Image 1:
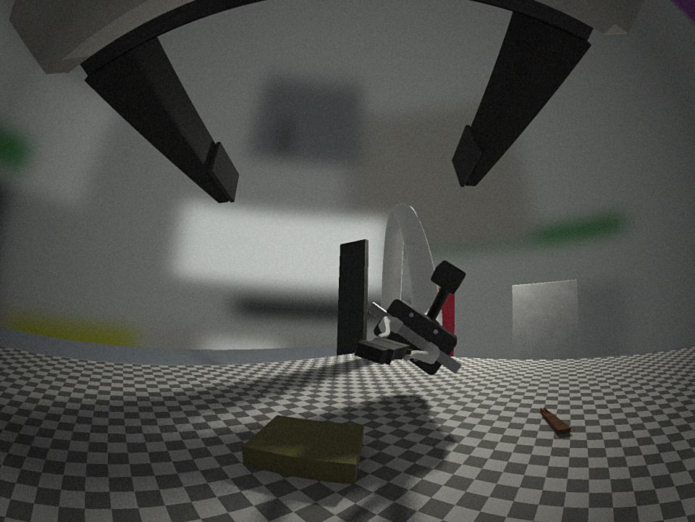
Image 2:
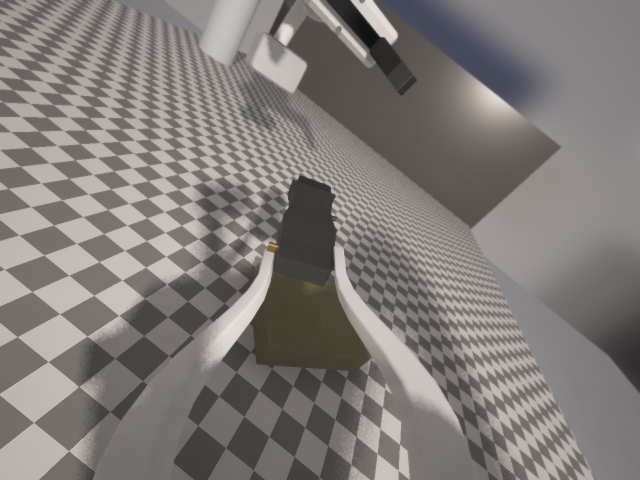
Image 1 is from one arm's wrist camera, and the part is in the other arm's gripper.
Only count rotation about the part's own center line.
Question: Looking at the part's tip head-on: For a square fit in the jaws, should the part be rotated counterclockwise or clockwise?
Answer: clockwise

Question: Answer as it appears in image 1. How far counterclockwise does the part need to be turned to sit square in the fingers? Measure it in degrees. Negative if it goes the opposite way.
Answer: -20

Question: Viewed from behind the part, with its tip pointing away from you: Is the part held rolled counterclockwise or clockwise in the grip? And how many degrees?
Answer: clockwise, 20°

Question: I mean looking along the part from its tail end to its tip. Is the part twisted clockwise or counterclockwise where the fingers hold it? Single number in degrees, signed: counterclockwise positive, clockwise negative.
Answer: -20
